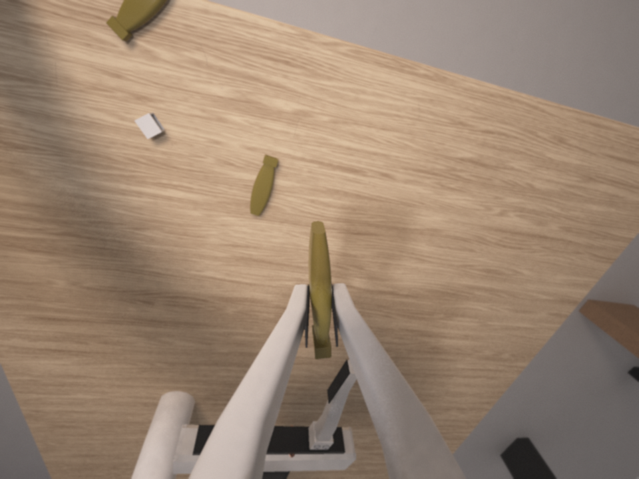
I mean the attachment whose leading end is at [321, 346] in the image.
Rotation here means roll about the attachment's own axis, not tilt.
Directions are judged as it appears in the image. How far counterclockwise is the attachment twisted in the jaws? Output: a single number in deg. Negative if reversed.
6
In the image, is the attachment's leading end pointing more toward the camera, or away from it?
Away
